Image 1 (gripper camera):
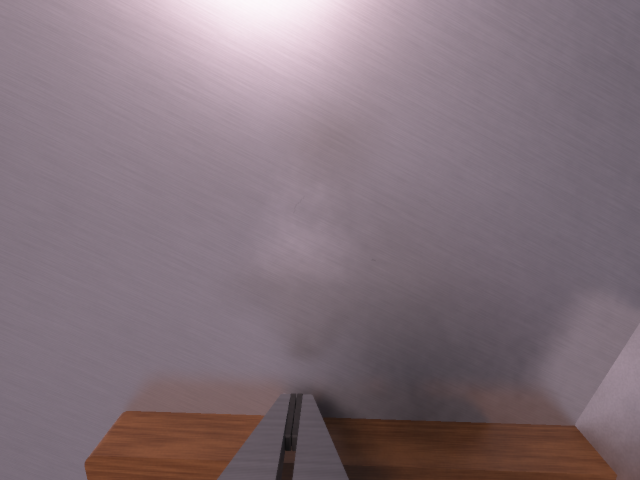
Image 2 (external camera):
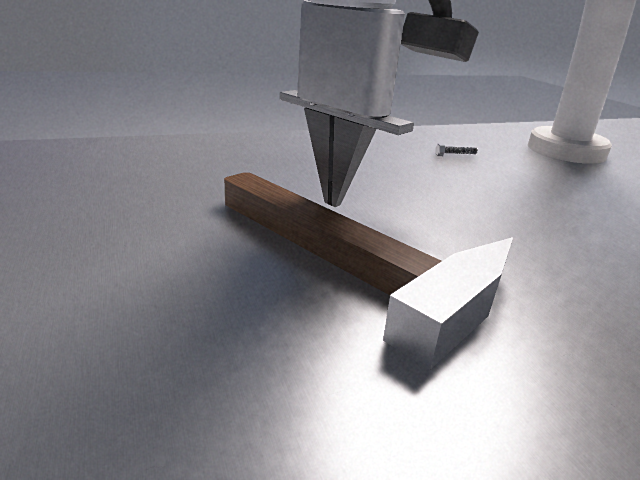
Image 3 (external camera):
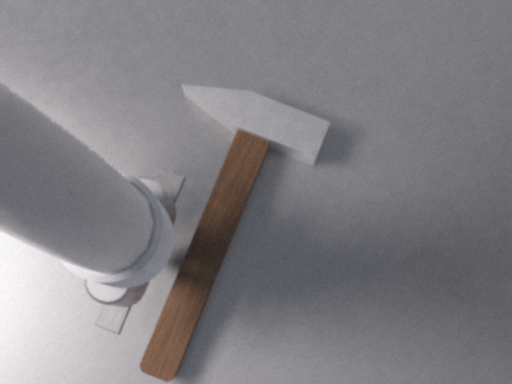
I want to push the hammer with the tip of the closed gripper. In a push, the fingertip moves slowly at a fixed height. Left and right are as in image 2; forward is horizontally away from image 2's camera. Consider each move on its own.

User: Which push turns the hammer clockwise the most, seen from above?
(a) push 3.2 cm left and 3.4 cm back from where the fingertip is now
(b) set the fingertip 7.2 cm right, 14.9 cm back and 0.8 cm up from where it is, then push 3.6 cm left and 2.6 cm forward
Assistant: (b)

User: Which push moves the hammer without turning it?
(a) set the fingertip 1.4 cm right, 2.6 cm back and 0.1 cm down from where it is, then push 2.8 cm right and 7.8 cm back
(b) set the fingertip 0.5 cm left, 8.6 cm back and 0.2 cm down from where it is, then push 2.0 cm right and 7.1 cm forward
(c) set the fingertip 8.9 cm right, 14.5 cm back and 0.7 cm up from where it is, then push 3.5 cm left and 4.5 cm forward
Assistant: (c)

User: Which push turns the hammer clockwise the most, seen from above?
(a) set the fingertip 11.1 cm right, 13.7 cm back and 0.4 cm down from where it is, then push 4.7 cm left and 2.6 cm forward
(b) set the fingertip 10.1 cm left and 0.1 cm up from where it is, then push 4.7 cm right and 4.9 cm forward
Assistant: (b)

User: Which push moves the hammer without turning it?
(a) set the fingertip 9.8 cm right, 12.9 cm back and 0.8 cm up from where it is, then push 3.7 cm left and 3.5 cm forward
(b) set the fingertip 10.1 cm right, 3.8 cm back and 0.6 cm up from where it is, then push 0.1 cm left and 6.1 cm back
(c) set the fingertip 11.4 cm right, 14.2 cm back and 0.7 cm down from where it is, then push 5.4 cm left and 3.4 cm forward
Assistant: (c)

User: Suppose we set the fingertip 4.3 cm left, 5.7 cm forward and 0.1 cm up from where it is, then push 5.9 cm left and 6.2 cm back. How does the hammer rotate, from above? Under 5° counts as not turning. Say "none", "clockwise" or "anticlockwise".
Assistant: anticlockwise

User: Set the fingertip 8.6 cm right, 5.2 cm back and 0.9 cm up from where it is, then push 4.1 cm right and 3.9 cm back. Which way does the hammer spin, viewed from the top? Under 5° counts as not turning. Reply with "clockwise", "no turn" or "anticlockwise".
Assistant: clockwise

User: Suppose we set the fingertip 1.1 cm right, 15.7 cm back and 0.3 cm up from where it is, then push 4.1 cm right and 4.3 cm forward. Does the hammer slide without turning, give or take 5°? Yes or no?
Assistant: Yes

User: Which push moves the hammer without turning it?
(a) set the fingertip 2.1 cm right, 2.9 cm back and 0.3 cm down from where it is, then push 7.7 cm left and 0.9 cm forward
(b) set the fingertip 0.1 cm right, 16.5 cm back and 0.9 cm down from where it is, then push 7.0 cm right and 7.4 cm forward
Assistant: (b)
